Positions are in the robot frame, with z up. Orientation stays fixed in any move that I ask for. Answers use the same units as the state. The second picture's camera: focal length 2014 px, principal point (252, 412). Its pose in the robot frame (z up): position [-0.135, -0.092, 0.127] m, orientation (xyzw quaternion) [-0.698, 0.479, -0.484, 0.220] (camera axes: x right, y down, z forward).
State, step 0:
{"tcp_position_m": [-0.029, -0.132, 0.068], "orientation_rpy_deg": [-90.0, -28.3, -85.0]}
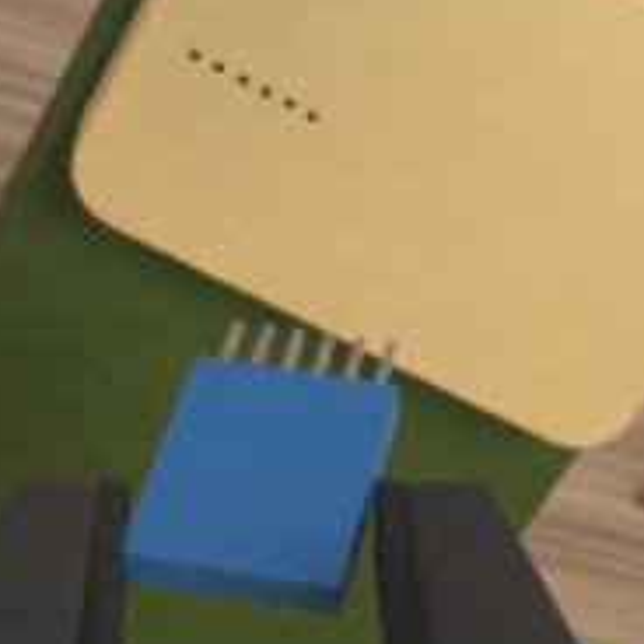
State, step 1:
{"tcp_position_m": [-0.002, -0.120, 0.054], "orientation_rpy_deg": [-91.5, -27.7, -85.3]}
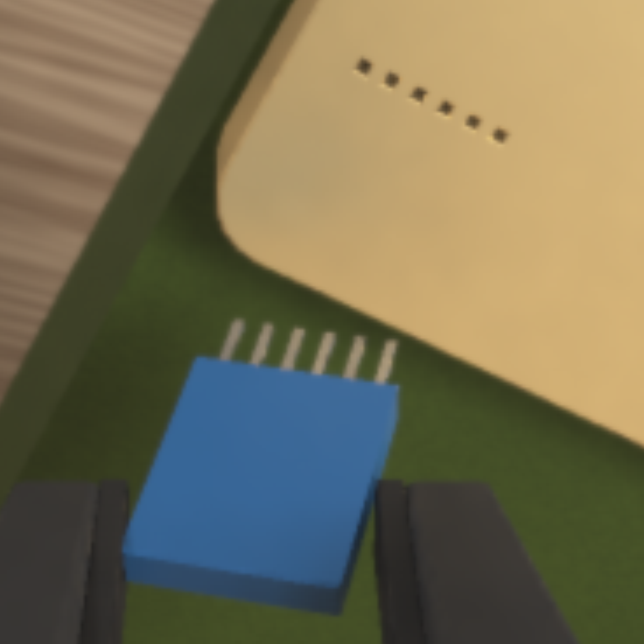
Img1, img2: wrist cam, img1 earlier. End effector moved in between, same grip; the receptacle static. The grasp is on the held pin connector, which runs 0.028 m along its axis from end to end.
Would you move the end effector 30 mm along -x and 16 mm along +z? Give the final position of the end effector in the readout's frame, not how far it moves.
[-0.032, -0.120, 0.070]

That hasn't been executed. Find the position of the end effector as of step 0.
[-0.029, -0.132, 0.068]
